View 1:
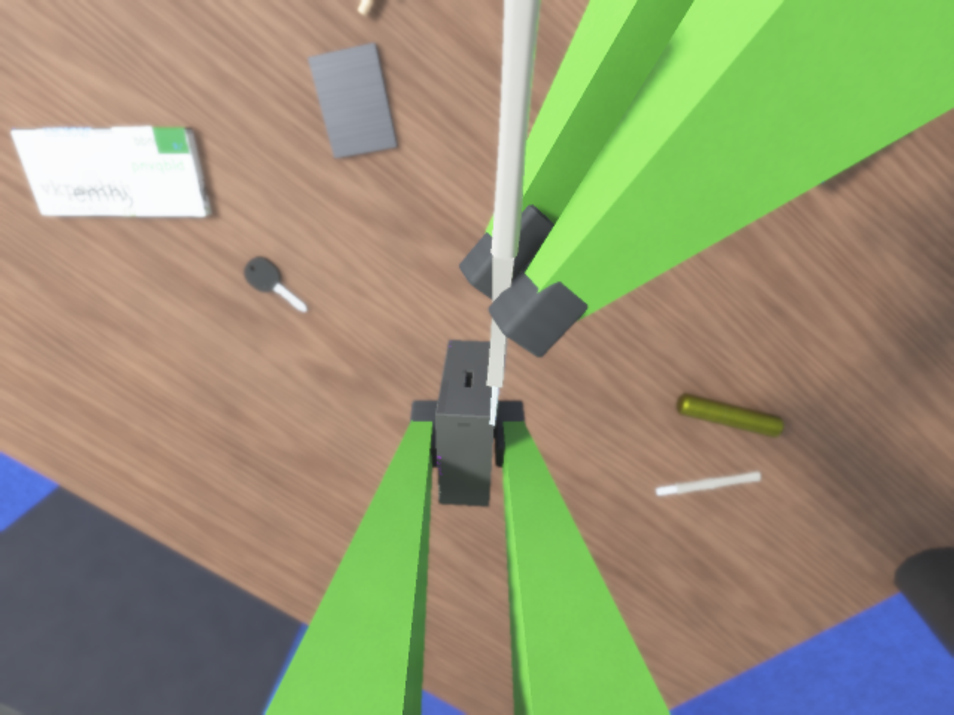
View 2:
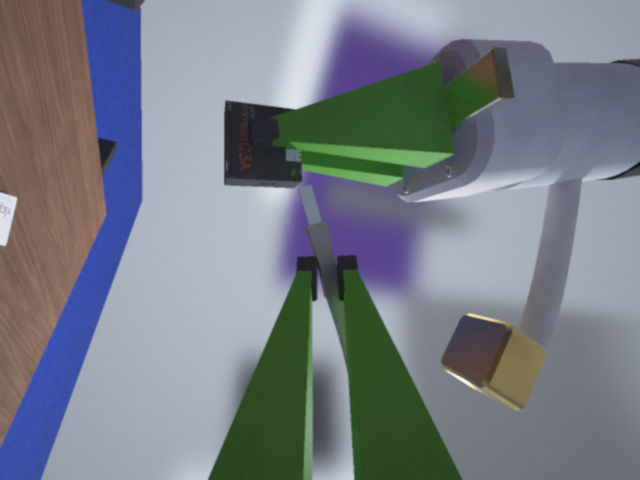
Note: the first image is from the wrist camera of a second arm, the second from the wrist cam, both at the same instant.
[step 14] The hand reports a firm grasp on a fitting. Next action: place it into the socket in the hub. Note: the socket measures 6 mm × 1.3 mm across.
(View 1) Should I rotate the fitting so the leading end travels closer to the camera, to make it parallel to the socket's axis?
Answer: Yes
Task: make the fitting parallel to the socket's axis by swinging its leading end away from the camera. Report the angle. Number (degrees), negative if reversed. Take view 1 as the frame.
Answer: -14.9
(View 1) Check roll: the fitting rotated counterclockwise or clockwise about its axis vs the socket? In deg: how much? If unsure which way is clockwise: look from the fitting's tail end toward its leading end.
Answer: 5.0° clockwise
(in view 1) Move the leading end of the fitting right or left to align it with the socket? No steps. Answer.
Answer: Left
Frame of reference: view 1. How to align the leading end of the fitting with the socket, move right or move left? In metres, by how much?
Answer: 0.0057 m left
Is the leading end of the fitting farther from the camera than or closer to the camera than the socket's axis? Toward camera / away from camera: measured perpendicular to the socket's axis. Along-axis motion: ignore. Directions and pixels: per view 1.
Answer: Closer
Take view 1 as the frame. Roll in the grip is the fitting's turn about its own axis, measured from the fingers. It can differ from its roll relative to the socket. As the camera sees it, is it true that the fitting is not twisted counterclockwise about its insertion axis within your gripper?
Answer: Yes
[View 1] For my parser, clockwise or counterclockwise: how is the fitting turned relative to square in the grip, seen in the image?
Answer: clockwise
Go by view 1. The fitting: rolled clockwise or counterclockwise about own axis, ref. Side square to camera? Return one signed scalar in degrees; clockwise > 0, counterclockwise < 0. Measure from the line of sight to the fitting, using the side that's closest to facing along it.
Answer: 3.1
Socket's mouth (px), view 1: x=469, y=378
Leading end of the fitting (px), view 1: x=493, y=413
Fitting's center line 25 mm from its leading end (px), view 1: x=499, y=333
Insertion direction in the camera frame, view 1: [-0.01, 0.83, 0.55]
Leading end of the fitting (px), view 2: x=304, y=186
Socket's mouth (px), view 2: x=267, y=183
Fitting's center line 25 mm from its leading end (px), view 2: x=321, y=246
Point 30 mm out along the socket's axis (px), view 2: x=268, y=258
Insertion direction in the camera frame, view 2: [-0.02, -1.00, 0.09]
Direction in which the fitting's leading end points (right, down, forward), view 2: [-0.27, -0.96, 0.02]
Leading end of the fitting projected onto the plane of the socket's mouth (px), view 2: x=304, y=182
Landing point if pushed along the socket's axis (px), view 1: x=493, y=420
